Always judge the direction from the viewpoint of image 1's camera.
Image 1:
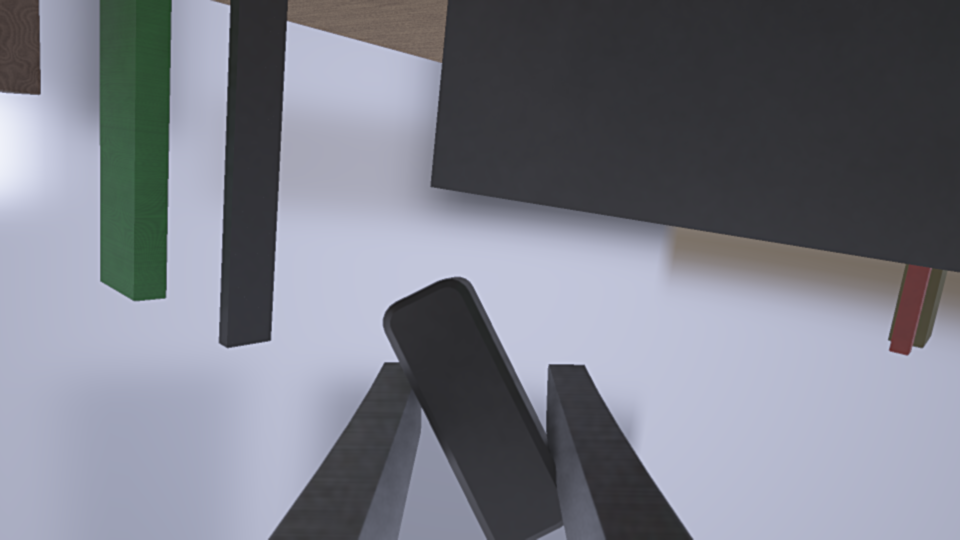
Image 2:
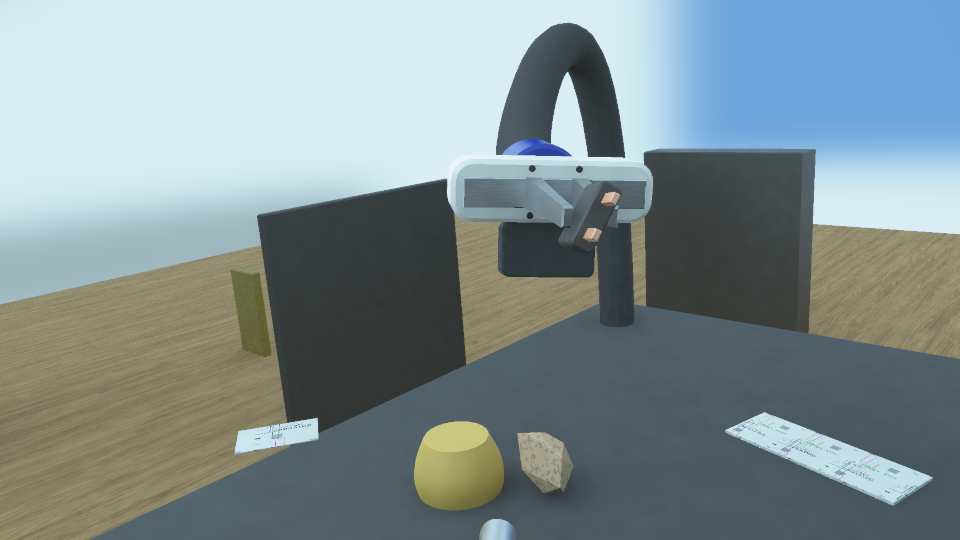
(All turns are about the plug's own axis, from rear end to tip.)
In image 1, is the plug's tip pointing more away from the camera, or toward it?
Away

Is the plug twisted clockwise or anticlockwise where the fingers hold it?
Anticlockwise
